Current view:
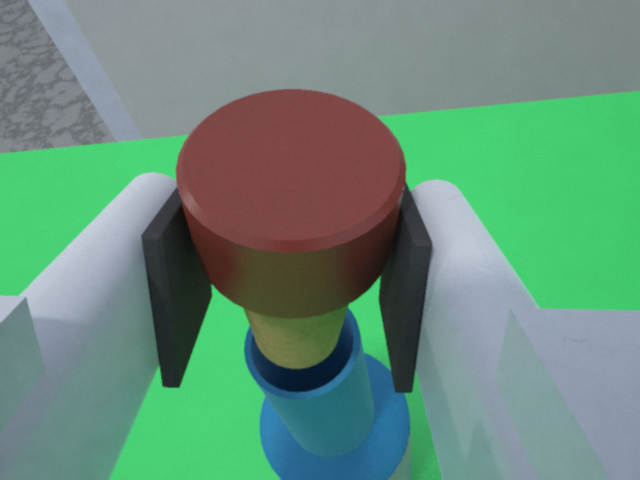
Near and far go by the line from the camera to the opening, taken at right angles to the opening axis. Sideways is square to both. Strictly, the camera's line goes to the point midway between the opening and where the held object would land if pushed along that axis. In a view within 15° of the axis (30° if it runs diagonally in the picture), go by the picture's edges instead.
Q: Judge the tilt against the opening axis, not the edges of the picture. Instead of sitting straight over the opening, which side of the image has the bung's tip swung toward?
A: Left
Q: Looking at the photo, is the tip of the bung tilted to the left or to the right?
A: To the left.
